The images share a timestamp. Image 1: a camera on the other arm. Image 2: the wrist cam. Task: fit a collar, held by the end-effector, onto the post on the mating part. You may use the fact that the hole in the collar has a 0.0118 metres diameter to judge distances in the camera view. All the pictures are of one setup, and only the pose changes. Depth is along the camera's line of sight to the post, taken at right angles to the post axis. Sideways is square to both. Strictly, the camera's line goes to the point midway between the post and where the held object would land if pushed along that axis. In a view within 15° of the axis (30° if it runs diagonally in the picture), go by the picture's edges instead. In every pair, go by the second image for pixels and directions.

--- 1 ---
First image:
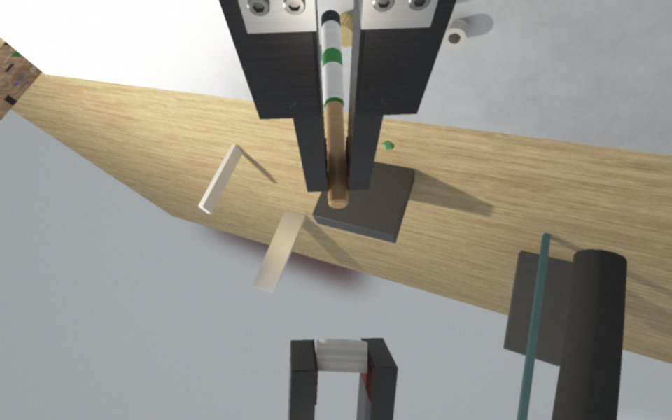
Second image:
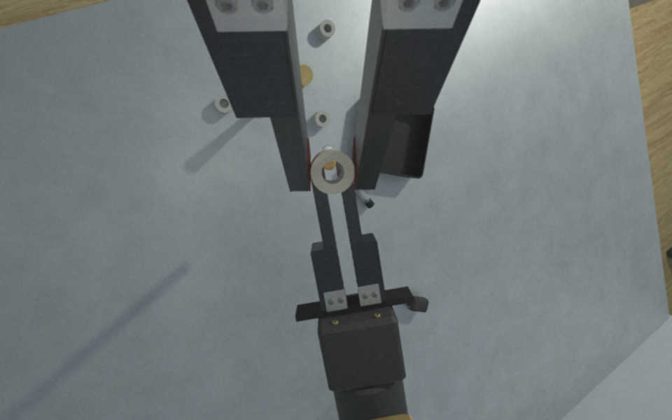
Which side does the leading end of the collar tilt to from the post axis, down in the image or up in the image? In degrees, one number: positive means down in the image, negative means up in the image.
-0.2
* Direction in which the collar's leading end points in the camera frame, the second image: [-0.09, -0.23, 0.97]

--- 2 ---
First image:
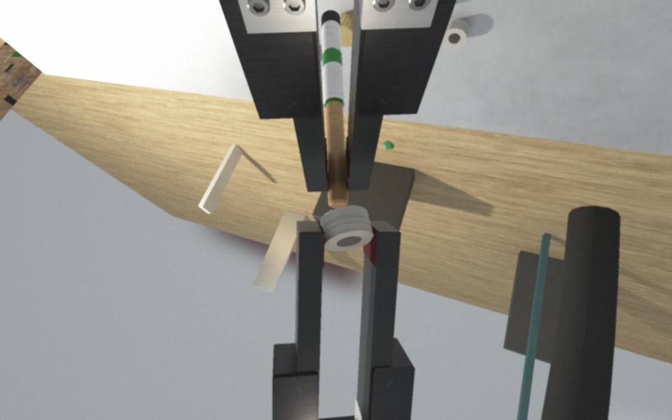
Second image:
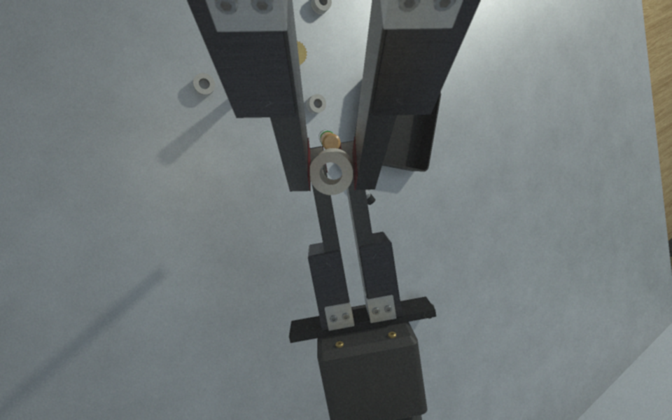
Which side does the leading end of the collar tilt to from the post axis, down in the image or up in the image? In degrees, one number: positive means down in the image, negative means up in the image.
-4.8
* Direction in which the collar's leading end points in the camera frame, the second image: [0.11, -0.31, 0.95]

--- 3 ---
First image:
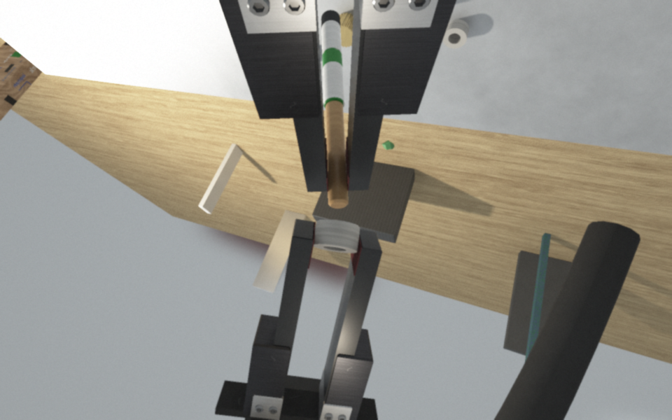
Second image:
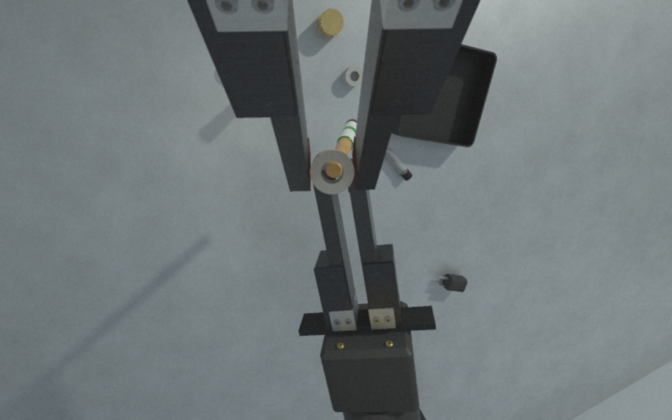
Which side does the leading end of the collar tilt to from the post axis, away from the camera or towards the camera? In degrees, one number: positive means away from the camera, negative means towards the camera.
13.0
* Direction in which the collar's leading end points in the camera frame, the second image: [-0.02, -0.23, 0.97]

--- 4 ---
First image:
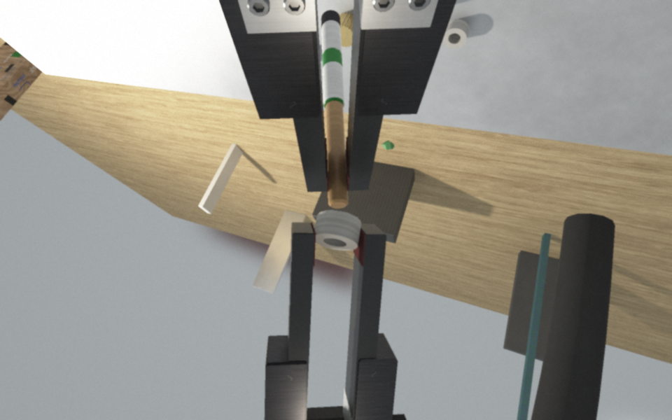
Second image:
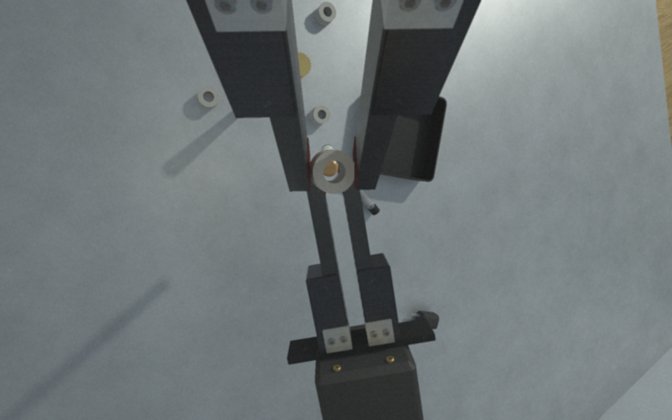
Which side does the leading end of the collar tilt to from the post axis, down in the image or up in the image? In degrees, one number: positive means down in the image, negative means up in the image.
1.7
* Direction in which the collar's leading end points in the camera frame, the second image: [-0.23, -0.20, 0.95]
